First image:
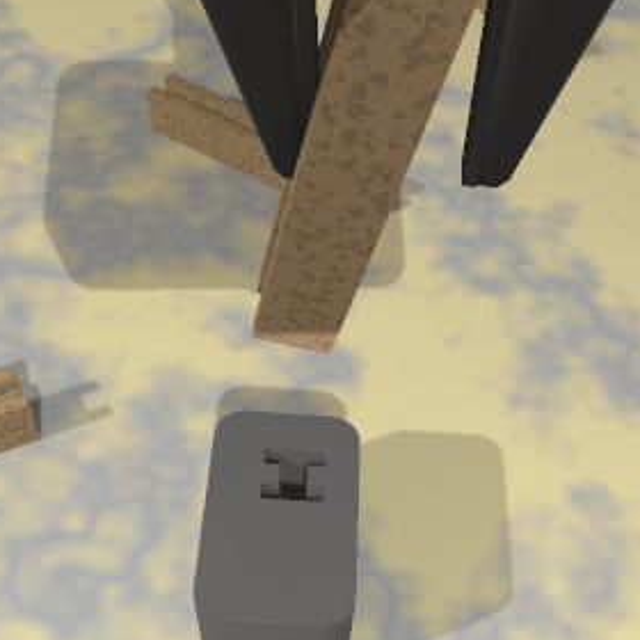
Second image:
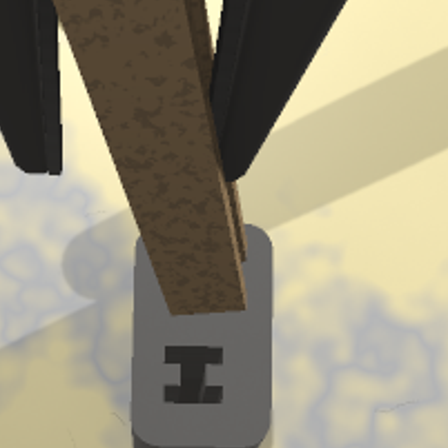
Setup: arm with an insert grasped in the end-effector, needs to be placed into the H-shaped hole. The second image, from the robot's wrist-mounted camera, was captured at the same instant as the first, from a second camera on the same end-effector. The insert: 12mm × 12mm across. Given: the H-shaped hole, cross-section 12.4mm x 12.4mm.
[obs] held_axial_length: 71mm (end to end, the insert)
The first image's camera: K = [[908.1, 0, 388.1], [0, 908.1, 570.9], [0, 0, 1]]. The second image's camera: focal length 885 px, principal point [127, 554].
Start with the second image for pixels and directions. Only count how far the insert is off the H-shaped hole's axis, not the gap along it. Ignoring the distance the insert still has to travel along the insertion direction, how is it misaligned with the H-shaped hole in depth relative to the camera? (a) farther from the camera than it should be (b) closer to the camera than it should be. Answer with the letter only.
a
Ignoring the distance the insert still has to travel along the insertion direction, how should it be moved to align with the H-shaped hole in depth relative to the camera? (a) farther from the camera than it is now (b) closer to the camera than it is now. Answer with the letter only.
b
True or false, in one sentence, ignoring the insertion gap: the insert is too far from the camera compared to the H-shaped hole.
True, it is too far from the camera.
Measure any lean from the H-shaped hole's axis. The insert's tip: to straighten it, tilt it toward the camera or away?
Away, by 6°.
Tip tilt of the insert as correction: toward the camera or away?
As correction, the tip should be tilted 6° away from the camera.
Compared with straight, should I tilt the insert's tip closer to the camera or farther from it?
Farther from the camera.
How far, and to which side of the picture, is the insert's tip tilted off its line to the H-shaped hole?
13° to the right
